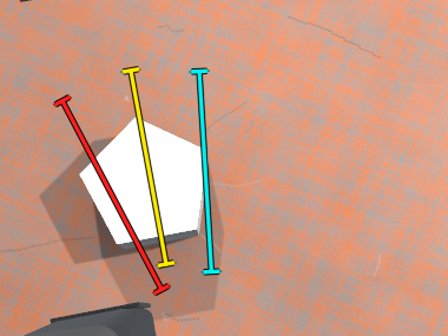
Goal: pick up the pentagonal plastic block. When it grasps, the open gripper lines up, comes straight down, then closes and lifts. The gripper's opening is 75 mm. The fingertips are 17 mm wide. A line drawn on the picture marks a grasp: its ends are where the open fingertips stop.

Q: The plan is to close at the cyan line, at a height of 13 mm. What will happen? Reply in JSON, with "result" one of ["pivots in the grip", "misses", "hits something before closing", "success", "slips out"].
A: {"result": "success"}
